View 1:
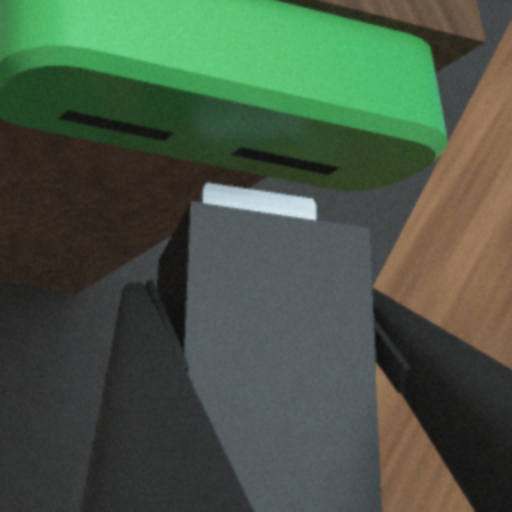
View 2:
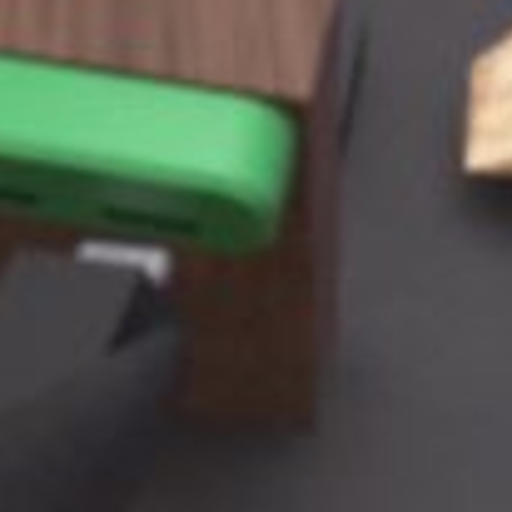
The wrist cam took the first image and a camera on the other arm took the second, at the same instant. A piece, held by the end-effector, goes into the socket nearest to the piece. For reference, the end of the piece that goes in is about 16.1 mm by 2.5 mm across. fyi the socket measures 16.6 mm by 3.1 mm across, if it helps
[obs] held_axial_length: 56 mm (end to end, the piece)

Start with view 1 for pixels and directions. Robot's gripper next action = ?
Tilt the piece's tail end 5.0° to the right and 3.3° away from the viewer, pivoting on its tip. Twist it 17.9° clockwise, as seen from its tail end. Shift the piece 4 mm to the right and 1 mm toward the viewer. Then guide it straight in.
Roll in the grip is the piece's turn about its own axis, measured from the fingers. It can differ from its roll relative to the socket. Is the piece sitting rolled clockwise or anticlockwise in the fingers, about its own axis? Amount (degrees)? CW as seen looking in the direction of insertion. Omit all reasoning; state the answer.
Clockwise, 0.1°
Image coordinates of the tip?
(257, 194)
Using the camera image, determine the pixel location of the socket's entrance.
(285, 161)
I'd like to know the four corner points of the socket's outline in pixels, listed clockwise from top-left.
(229, 154), (241, 146), (341, 167), (327, 175)
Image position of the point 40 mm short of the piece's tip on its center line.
(254, 476)
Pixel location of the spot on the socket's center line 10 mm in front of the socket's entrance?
(292, 225)
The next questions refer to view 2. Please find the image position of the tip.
(127, 251)
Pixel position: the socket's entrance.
(149, 220)
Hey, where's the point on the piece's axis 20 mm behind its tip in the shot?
(77, 362)
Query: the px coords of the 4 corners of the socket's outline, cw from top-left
(99, 206), (198, 224), (199, 234), (101, 216)
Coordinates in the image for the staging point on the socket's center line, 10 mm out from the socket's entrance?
(131, 274)
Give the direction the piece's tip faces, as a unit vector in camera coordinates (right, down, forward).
[0.30, -0.74, 0.60]
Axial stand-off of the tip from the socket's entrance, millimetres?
4 mm
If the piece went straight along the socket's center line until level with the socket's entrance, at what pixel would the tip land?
(134, 228)
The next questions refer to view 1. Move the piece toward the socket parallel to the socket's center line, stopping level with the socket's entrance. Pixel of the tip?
(254, 166)
